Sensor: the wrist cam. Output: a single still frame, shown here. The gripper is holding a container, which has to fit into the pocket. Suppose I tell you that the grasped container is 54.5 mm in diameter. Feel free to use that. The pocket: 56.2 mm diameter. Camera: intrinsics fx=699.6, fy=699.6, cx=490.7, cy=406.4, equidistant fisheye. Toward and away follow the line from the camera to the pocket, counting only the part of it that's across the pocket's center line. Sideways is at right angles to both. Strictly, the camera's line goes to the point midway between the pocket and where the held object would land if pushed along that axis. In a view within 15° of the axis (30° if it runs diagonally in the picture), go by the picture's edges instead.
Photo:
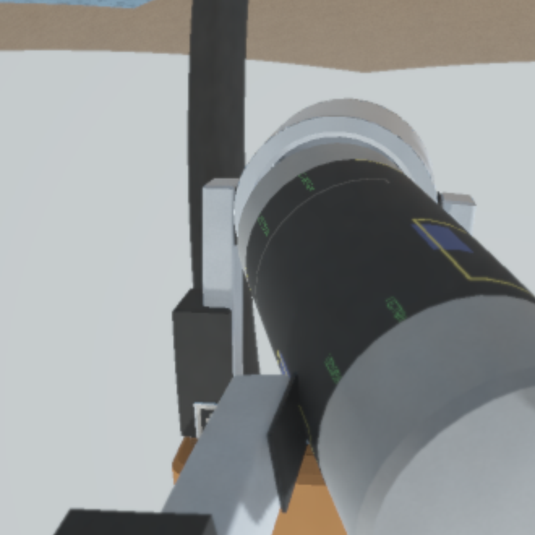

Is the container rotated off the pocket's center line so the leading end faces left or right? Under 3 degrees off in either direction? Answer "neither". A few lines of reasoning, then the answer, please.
Leading end at [328, 230]
50 mm back along its center line: [382, 311]
If it were straight, that would be at [307, 298]
The difference has a component of 76.5 px right
At about 4.28 px/mm, that's 76.5 / 4.28 = 17.9 mm
Its back end leans asin(17.9 / 50) = 21° that way, so its leading end points left
Answer: Left

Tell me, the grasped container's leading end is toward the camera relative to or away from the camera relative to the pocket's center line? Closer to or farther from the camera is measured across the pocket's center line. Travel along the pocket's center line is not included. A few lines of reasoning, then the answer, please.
Leading end at [328, 230], pocket at [334, 217]
Gap along the axis ≈ 35.2 mm
Pushed straight in, it lands at [338, 198]
Its miss has a component of 19.6 px toward the camera
Scale that way ≈ 2.8 px/mm
Offset = 19.6 / 2.8 = 7.0 mm
Answer: Toward
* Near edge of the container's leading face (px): [353, 149]
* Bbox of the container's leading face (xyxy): [244, 148, 408, 305]
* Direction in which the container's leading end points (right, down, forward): [-0.44, -0.58, 0.68]
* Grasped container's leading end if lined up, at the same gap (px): [324, 252]
